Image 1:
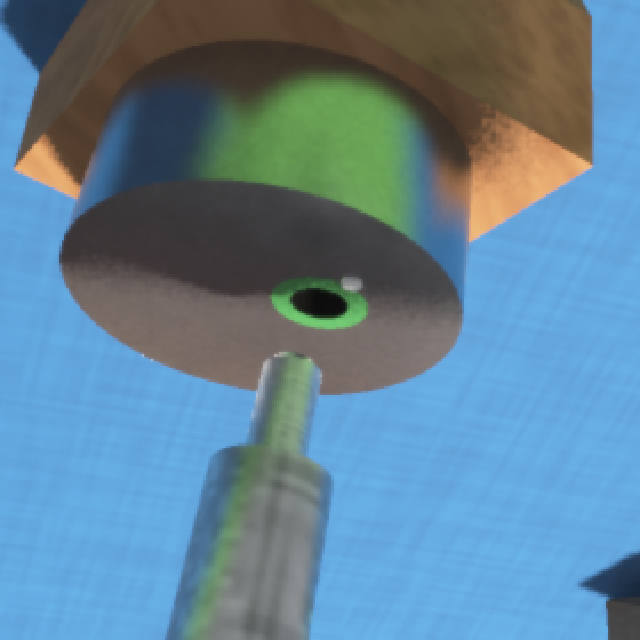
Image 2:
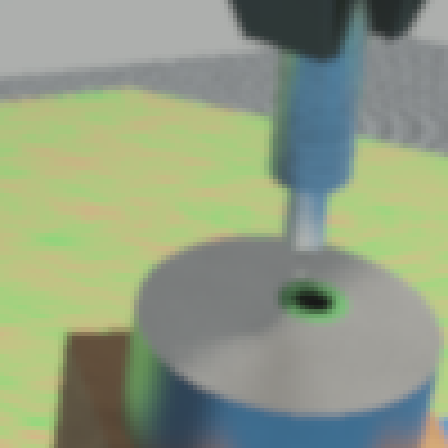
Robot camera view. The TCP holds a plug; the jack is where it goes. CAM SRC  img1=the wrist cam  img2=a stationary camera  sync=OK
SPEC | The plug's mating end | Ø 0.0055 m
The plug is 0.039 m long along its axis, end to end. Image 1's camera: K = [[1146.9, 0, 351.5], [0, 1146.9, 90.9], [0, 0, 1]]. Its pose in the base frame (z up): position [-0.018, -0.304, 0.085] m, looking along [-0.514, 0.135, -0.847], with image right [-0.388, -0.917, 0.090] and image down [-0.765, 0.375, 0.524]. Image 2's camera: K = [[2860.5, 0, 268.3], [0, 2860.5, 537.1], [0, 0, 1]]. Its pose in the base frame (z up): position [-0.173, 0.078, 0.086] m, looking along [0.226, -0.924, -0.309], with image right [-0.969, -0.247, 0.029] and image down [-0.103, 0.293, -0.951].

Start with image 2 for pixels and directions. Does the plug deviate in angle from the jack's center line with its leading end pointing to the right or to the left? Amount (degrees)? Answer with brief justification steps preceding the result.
Leading end at (301, 245)
20 mm back along its center line: (316, 109)
If it were straight, that would be at (324, 111)
The difference has a component of 8.8 px to the left
At about 8.0 px/mm, that's 8.8 / 8.0 = 1.1 mm
Its rear end leans asin(1.1 / 20) = 3° that way, so its leading end points to the right
Answer: right, 3°
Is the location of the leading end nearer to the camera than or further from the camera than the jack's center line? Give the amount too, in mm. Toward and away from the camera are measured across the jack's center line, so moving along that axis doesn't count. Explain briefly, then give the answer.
Image 2: leading end at (301, 245), jack at (313, 301)
Image 1: leading end at (294, 363), jack at (319, 303)
Let g be the gap along the axis, d the offset away from image 2's camera, and s the offset to the right in image 2
s ≈ -2.7 mm
In image 2 it looks 6.8 mm out along the axis: 0.84 g + 0.55 d = 6.8
In image 1 it looks 5.8 mm out along the axis: 0.87 g - 0.31 d + 0.38 s = 5.8
Solving: g = 7.9 mm, d = 0.2 mm
Answer: further, 0.2 mm
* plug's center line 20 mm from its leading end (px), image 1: (249, 581)
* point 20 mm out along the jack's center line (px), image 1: (286, 503)
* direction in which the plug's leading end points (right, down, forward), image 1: [0.15, -0.71, 0.69]
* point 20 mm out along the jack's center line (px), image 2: (336, 171)
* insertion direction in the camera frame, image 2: [-0.14, 0.77, 0.62]
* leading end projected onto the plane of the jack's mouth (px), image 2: (293, 296)
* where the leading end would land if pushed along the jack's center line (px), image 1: (307, 289)
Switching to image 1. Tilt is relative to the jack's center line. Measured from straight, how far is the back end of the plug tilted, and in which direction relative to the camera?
3°, toward the camera
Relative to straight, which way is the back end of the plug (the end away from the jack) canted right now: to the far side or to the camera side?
Camera side
